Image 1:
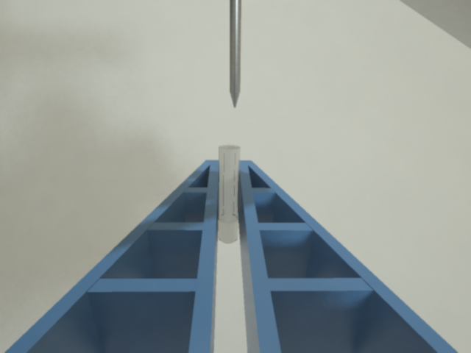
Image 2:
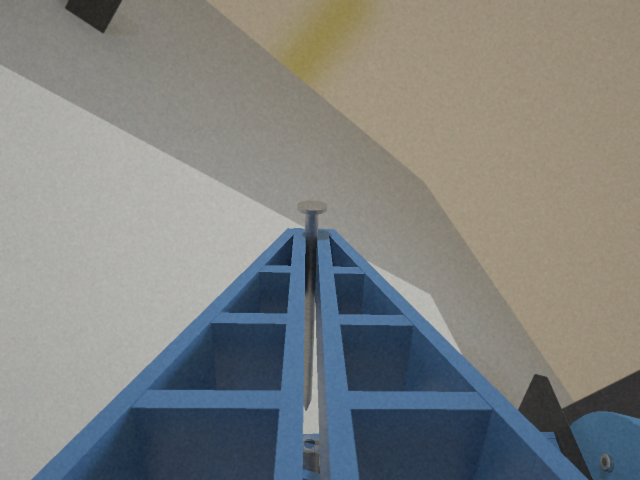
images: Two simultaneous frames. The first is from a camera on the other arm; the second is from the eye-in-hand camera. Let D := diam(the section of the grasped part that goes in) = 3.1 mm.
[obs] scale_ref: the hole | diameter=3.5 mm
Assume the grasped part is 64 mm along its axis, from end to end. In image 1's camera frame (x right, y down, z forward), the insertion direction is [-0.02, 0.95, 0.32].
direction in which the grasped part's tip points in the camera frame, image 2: [-0.04, 0.91, 0.41]
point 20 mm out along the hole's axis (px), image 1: (230, 77)
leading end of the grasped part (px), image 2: (306, 410)
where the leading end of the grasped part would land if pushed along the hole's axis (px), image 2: (306, 439)
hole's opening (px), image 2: (309, 443)
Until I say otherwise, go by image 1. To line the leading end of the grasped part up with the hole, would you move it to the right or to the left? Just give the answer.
left
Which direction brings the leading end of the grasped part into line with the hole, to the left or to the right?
left
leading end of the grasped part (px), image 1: (234, 107)
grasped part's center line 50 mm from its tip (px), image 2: (310, 259)
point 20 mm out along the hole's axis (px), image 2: (309, 392)
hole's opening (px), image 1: (229, 147)
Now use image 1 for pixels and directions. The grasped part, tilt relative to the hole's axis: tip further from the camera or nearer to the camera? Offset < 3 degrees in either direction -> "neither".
neither
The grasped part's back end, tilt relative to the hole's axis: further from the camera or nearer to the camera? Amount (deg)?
nearer, 1 degree
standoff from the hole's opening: 11.6 mm
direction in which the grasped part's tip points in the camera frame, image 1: [-0.01, 0.94, 0.34]
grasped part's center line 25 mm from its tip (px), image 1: (235, 12)
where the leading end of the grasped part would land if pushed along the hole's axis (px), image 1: (234, 146)
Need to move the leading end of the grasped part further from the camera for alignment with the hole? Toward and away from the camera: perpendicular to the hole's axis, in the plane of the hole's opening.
no
